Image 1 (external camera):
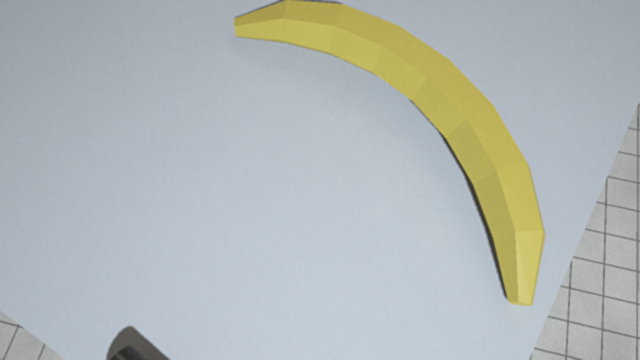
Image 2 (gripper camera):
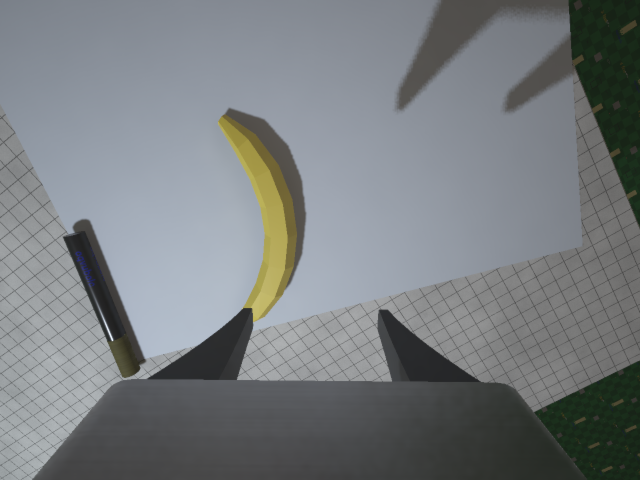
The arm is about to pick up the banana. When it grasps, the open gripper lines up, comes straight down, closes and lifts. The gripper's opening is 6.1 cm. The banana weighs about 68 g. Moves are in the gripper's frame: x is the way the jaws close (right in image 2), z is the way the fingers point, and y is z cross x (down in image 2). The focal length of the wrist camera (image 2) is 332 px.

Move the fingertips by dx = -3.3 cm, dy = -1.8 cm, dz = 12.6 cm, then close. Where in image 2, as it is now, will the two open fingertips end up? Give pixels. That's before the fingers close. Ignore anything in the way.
(241, 220) and (314, 221)

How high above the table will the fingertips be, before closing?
0.7 cm

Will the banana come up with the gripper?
Yes.
